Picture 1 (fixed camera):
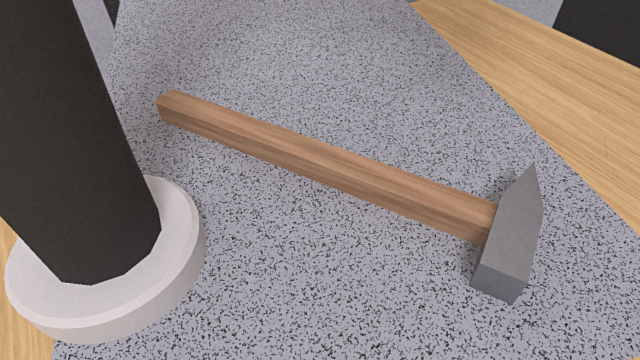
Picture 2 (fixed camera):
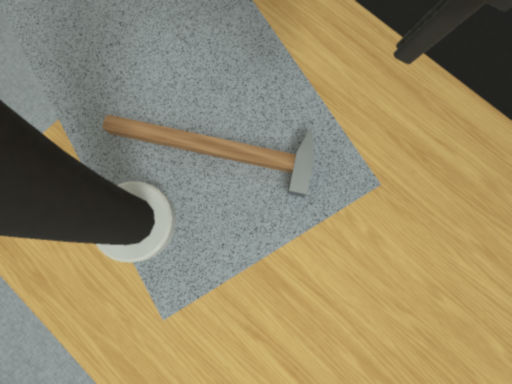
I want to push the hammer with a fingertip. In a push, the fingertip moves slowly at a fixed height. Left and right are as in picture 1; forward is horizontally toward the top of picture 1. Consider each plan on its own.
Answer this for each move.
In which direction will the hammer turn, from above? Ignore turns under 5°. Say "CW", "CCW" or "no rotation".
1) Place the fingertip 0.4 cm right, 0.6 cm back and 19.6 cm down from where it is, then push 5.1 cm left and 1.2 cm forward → no rotation
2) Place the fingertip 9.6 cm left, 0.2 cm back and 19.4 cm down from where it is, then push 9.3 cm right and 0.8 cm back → CCW
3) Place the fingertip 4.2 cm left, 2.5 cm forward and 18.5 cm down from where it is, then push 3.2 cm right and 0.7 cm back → CW
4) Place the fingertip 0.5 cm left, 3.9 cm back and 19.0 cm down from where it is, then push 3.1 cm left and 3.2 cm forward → no rotation
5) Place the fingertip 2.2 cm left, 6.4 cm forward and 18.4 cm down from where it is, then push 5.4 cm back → CW
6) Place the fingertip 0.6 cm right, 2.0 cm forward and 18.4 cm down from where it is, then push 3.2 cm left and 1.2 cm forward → CCW
